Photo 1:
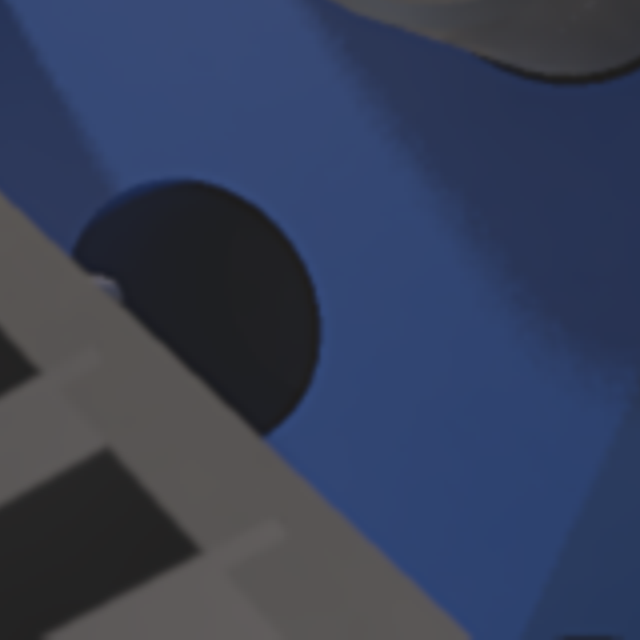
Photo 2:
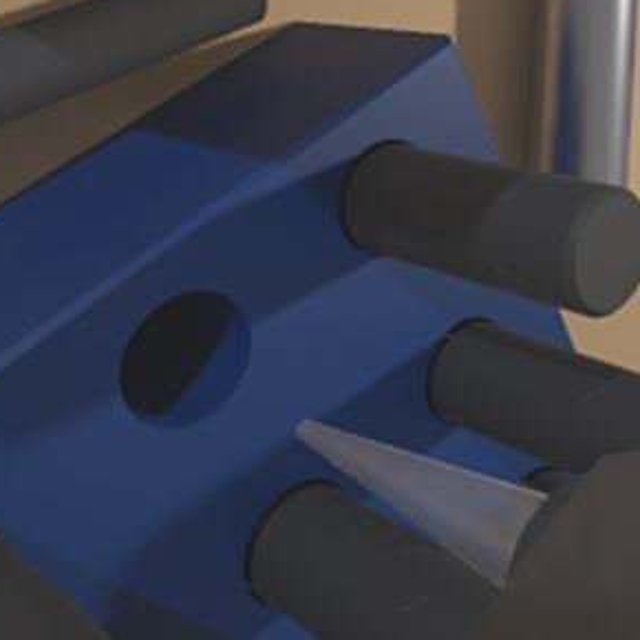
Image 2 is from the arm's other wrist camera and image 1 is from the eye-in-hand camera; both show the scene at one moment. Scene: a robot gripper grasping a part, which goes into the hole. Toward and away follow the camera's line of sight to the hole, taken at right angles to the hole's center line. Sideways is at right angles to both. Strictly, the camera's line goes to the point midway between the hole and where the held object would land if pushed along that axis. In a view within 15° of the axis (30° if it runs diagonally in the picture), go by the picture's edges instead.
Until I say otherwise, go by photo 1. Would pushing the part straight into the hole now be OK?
Yes. It's lined up and straight, so guide it straight in.
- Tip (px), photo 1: (105, 296)
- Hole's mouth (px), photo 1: (188, 311)
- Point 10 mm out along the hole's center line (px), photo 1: (141, 319)
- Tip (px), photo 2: (303, 429)
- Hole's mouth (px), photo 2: (188, 359)
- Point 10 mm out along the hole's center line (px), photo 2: (231, 380)
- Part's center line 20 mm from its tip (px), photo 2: (418, 487)
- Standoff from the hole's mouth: 22.8 mm
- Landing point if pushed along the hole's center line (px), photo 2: (198, 376)
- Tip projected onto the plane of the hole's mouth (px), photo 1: (218, 282)
